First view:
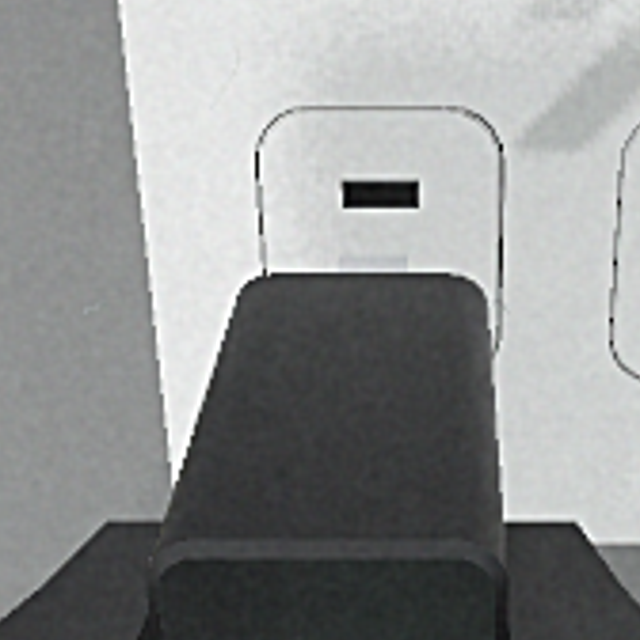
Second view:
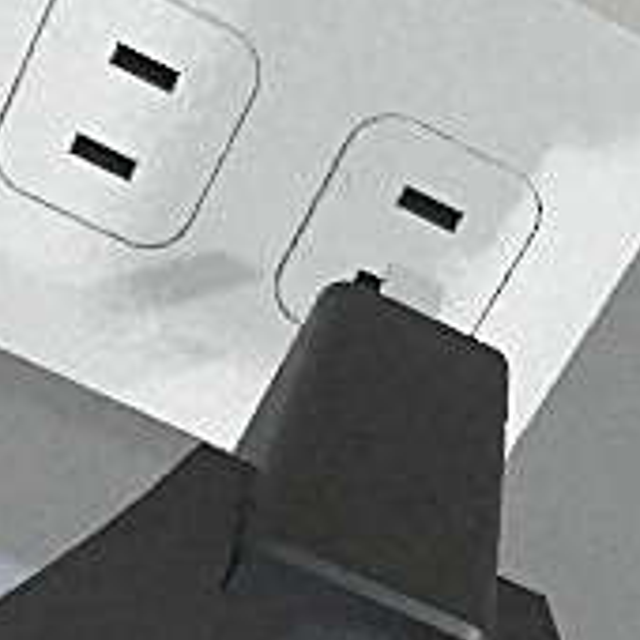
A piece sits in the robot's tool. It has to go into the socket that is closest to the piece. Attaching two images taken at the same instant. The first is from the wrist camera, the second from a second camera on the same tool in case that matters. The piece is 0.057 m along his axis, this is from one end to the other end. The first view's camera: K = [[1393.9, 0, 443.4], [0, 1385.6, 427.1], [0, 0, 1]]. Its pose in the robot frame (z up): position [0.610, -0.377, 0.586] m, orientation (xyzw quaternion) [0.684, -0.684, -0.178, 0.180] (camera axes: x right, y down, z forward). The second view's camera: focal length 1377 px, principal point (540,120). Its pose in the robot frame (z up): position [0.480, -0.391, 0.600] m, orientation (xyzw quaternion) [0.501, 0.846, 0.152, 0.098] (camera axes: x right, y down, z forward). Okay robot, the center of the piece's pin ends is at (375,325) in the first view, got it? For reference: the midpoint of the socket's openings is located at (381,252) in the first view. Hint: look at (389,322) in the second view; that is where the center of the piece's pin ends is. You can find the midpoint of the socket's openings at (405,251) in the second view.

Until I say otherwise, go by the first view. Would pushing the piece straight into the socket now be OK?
Yes. It's lined up and straight, so guide it straight in.
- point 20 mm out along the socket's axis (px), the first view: (374,334)
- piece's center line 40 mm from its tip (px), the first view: (350,569)
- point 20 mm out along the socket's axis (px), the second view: (386,333)
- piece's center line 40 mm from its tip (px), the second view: (332,565)
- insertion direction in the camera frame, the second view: [0.01, -0.36, 0.93]
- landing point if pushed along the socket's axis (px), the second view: (406,250)
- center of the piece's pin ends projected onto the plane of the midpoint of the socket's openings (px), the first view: (382,253)
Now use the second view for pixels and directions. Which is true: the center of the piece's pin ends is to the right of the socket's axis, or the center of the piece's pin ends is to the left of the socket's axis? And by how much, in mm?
0.0 mm
